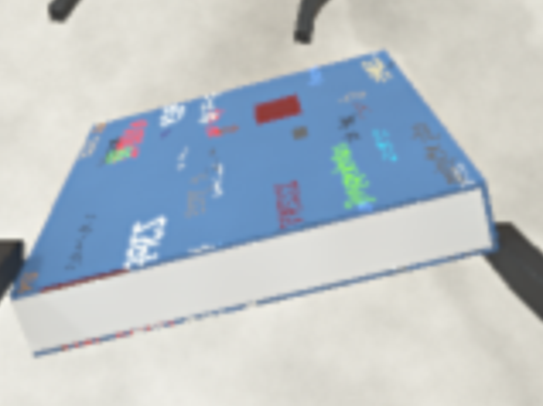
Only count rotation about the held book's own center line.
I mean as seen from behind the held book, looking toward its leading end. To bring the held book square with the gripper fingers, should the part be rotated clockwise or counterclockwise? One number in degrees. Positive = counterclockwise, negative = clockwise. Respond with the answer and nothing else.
-12.7
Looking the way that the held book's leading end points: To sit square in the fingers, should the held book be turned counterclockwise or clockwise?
Clockwise
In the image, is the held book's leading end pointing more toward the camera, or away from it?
Away
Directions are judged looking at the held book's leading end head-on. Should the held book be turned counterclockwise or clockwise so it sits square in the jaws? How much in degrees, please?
Counterclockwise, 12.7°
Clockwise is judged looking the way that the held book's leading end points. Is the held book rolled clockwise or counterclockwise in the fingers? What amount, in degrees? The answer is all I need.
Counterclockwise, 12.7°
